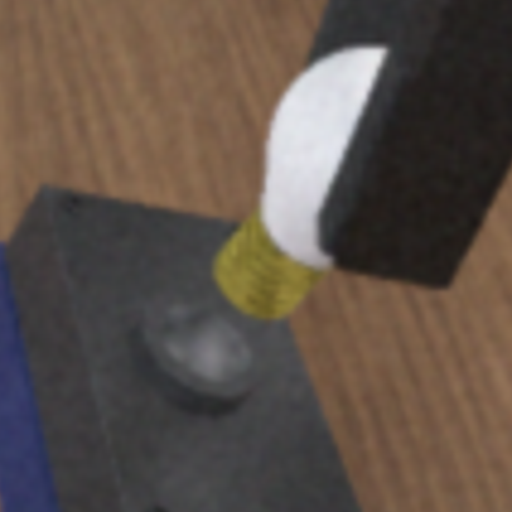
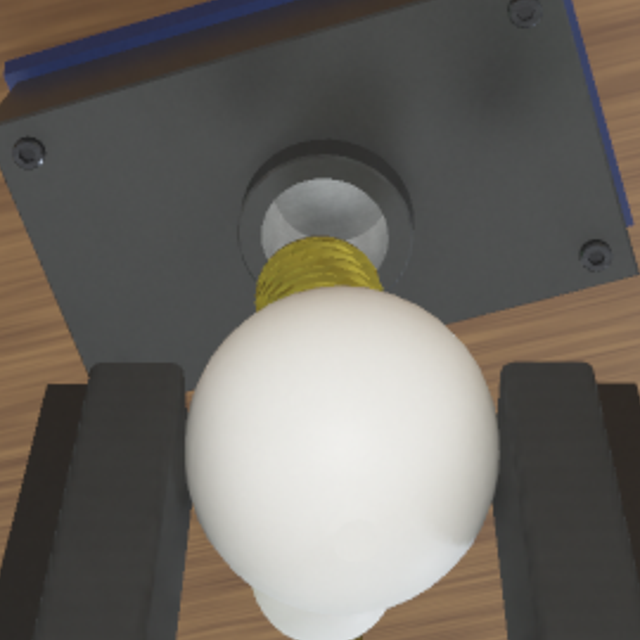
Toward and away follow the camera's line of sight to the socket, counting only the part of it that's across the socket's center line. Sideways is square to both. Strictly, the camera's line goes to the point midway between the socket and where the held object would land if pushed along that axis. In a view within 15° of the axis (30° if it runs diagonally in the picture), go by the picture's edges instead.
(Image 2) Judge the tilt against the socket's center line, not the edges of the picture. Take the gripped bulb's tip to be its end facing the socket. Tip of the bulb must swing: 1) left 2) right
2

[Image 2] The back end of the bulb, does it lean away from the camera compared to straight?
No

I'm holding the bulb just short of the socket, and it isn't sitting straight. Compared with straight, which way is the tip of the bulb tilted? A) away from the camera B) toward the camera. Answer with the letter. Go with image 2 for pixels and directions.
A
